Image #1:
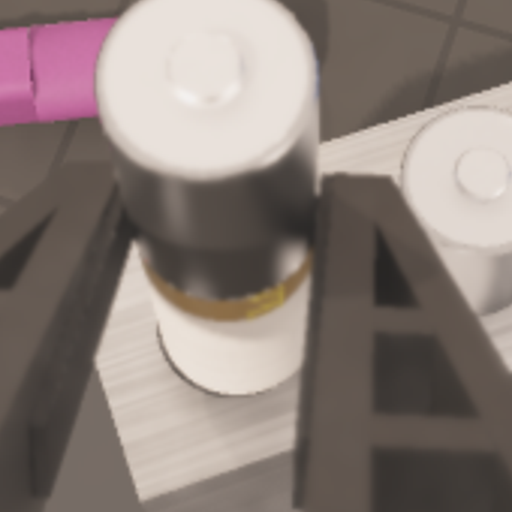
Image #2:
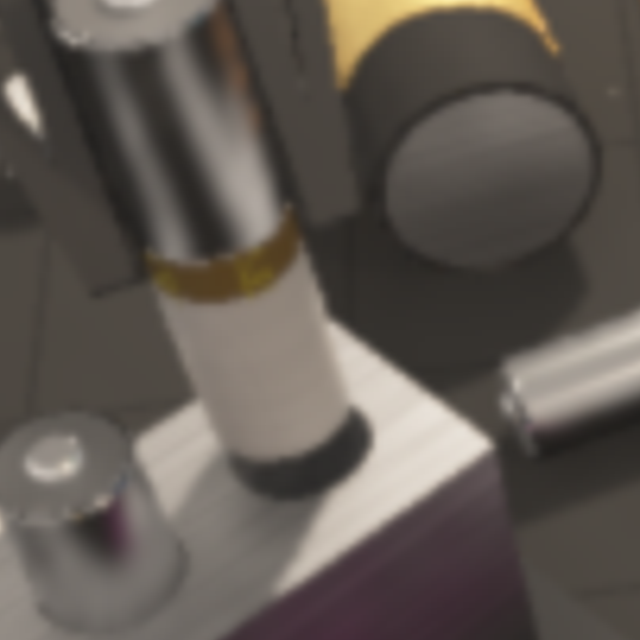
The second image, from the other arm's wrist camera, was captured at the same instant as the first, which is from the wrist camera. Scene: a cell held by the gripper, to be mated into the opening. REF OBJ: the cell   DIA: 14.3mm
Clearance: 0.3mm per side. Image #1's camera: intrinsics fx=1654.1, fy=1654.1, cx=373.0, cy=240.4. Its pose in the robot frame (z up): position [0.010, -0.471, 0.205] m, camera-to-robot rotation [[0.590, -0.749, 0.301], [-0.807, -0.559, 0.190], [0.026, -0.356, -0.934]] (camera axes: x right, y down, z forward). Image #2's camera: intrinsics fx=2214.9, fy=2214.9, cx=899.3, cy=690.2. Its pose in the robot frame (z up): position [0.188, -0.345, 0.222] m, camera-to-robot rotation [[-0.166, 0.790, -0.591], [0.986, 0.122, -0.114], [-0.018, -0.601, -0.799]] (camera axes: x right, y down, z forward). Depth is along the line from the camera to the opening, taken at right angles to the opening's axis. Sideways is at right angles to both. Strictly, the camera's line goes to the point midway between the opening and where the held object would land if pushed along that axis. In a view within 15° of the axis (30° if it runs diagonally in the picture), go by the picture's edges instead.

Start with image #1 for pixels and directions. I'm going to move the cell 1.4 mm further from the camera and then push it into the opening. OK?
Yes. It's already straight, so go ahead.
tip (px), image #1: (239,320)
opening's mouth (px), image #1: (235,321)
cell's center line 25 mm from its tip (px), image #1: (225,219)
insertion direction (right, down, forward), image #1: [-0.03, 0.36, 0.93]
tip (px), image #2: (280,409)
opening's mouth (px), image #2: (301,446)
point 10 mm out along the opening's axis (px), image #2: (277,376)
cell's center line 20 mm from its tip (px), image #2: (228,261)
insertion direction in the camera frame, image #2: [0.02, 0.60, 0.80]
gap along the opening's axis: 4.4 mm
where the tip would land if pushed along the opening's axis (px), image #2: (291,440)
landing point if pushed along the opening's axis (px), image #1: (242,334)
